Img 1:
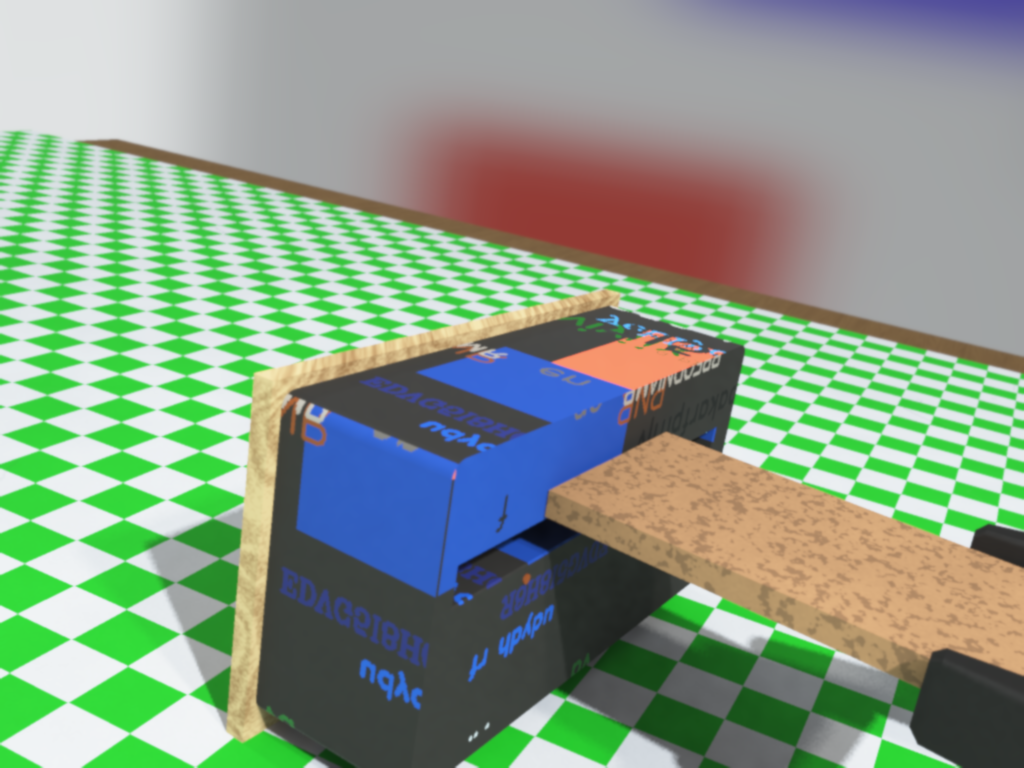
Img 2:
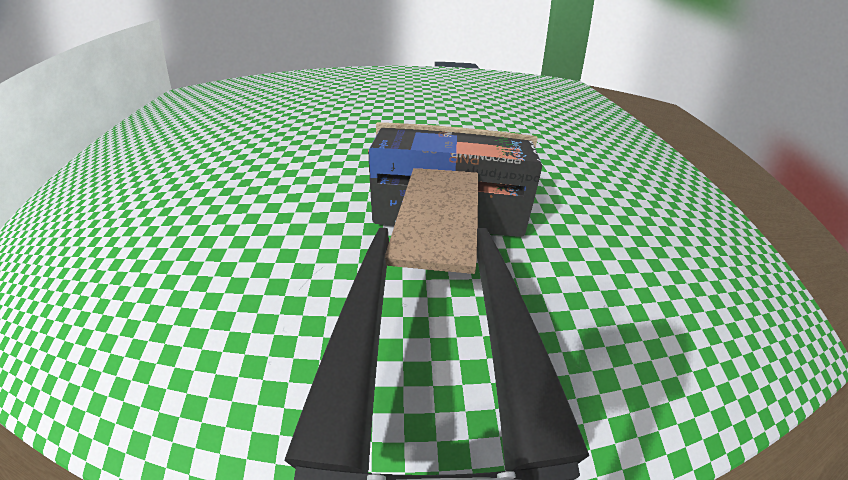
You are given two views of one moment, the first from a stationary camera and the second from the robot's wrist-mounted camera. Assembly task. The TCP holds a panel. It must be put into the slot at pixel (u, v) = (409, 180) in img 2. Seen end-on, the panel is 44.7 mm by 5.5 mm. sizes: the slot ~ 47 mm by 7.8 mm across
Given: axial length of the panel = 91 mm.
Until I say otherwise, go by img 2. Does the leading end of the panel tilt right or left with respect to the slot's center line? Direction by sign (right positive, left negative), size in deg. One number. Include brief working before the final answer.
Leading end at x=445, y=173
50 mm back along its center line: x=438, y=216
If it were straight, that would be at x=441, y=215
The difference has a component of 3.3 px left
At about 1.74 px/mm, that's 3.3 / 1.74 = 1.9 mm
Its rear end leans asin(1.9 / 50) = 2° that way, so its leading end points right
So: +2
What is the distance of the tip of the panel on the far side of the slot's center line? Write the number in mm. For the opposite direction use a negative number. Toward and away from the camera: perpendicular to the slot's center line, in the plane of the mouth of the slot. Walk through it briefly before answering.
Img 2: leading end at x=445, y=173, slot at x=409, y=180
Img 1: leading end at x=609, y=470, slot at x=531, y=545
Let g be the gap along the axis, d the offset away from img 2's camera, and s the offset to the right in img 2
s ≈ 23.8 mm
In img 2 it looks -11.0 mm out along the axis: 0.52 g + 0.85 d - 0.08 s = -11.0
In img 1 it looks 8.5 mm out along the axis: 0.9 g + 0.17 d + 0.4 s = 8.5
Solving: g = 1.0 mm, d = -11.3 mm
So: -11.3
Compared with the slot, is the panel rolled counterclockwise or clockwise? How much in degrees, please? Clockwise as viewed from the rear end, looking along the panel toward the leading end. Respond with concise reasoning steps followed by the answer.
Across its leading end, its midline runs from x=413, y=171 to x=477, y=176
Matched to the slot, that would run from x=413, y=170 to x=477, y=177
So it's rolled about 2° counterclockwise
So: Counterclockwise, 2°
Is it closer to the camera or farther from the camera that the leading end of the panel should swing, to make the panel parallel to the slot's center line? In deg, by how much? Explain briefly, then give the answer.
If it were straight, the panel would be seen about 29° from end-on
It's seen about 30° from end-on
Its rear end leans 30 - 29 = 1° farther from the camera, so its leading end points closer to the camera
So: Farther, 1°
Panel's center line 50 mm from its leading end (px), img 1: x=846, y=569
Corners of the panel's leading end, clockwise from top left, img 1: x=548, y=489, x=665, y=431, x=660, y=454, x=544, y=516
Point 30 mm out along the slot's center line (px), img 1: x=675, y=608
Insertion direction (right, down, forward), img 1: [-0.82, -0.29, 0.49]
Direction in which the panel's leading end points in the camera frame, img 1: [-0.80, -0.31, 0.52]
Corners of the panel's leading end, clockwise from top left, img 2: x=413, y=168, x=478, y=172, x=477, y=179, x=413, y=174
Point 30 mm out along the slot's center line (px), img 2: x=403, y=204
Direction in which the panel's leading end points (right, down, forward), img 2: [0.13, -0.64, 0.75]
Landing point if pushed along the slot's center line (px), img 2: x=445, y=172
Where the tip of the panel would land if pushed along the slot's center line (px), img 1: x=604, y=468
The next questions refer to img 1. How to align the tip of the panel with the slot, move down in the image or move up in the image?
Down
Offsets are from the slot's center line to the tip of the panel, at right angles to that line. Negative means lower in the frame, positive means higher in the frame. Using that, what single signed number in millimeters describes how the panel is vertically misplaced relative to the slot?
+18.9 mm
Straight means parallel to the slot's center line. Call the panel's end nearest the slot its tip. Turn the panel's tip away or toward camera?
toward
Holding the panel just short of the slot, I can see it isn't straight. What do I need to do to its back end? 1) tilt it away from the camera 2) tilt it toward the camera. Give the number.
1
